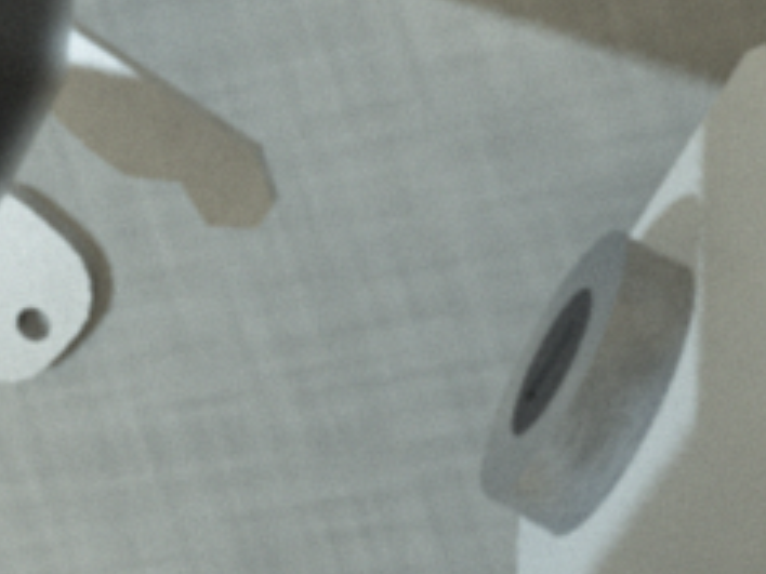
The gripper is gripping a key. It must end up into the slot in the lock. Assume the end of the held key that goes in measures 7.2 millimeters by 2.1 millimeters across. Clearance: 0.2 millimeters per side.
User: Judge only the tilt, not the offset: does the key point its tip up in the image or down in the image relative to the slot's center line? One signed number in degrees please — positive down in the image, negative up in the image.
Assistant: +5

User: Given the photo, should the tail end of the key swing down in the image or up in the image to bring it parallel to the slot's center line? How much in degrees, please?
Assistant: 5 deg down

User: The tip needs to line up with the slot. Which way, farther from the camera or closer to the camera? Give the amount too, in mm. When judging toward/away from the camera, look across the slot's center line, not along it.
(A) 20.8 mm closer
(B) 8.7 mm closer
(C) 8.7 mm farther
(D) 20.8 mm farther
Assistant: D

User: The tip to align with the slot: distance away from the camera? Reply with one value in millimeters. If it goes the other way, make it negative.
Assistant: +20.8

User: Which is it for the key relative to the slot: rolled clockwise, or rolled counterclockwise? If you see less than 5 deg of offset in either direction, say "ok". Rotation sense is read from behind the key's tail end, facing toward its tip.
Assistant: ok
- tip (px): (268, 212)
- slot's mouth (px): (551, 361)
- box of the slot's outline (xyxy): [528, 317, 575, 405]
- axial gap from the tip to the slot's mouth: 26.2 mm
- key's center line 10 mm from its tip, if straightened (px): (145, 143)
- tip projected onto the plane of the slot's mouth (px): (607, 400)
